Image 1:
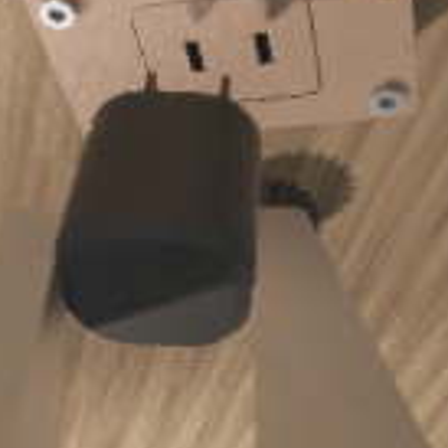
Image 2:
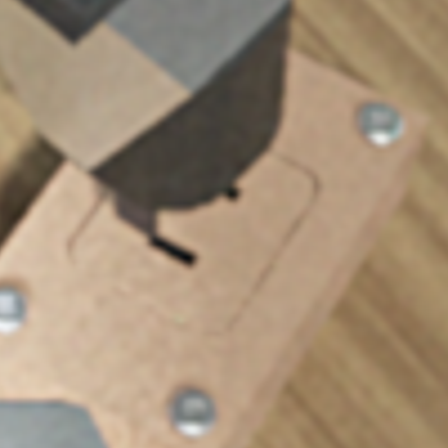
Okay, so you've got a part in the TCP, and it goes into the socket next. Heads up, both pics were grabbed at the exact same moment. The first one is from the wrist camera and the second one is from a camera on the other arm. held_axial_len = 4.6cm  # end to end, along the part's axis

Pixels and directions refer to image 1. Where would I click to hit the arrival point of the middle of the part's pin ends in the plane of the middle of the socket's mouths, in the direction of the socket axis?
(194, 45)

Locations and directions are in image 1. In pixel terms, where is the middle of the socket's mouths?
(228, 52)

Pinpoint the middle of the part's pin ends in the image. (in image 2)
(166, 196)

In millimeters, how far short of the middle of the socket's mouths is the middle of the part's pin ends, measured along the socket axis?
11 mm

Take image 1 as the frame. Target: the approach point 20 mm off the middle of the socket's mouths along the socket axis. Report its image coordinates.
(223, 131)

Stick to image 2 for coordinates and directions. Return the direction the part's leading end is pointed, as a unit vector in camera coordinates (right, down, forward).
[0.08, 0.53, 0.84]

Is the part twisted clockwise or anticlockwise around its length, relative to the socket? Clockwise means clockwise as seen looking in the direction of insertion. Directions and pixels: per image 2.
Clockwise

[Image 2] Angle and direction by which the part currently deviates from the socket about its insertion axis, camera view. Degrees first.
9° clockwise

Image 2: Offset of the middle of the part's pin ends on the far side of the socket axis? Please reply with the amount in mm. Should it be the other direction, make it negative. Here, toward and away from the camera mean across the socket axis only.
-5

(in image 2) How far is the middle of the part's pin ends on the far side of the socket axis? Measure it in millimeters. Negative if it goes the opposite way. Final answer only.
-5

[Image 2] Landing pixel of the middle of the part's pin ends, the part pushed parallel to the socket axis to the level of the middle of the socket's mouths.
(158, 238)

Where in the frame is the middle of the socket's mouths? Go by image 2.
(194, 217)

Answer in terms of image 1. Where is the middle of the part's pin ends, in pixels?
(190, 87)

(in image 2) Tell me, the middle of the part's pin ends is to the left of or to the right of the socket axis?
Left

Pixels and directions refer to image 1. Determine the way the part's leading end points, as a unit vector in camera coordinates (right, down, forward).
[0.07, -0.67, 0.73]

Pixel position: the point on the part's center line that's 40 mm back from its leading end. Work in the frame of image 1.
(157, 263)

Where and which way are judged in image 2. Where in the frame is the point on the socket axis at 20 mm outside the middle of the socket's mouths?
(210, 137)

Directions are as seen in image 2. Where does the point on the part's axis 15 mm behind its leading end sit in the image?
(167, 131)

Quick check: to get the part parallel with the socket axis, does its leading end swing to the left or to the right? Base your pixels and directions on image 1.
Left

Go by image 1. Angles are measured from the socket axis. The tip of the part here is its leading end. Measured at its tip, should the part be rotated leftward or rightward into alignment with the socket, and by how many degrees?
Leftward, 2°
